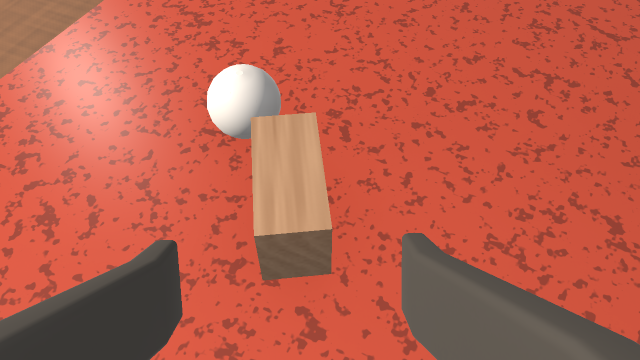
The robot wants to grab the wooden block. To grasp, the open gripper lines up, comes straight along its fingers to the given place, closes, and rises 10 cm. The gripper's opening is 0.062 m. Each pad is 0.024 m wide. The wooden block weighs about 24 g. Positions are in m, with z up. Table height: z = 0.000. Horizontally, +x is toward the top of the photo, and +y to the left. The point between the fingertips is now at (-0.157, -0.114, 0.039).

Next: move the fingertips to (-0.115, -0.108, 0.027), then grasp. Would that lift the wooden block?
Yes.

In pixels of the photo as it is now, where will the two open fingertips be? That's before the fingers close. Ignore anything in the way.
(191, 188) and (368, 184)
